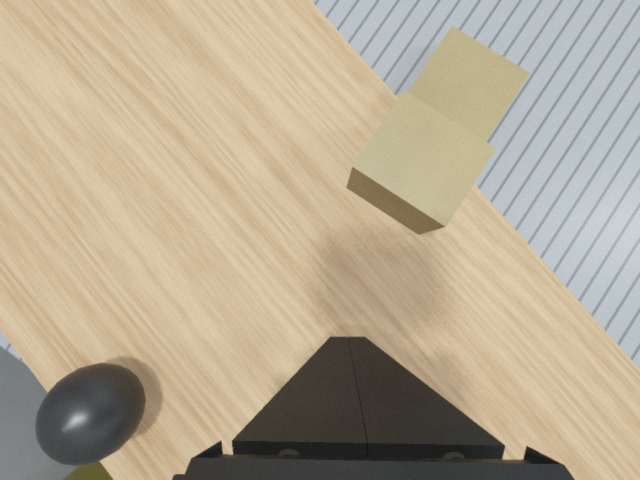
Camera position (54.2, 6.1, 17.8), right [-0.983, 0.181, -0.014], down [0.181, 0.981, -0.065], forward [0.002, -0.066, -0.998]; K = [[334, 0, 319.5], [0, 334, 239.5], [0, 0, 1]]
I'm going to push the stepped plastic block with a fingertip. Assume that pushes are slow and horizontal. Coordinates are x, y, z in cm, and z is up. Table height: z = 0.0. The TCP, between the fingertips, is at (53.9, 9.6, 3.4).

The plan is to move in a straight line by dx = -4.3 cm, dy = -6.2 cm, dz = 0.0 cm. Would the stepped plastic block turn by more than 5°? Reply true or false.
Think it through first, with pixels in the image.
The push goes from (347, 342) to (417, 182).
In the image, it goes mostly up.
The center of mass is at (427, 145). Projected to the push's height, it's at (440, 131).
The push's line passes through the center of mass.
Pushing up, through the center of mass, slides it with almost no turn.
Answer: false
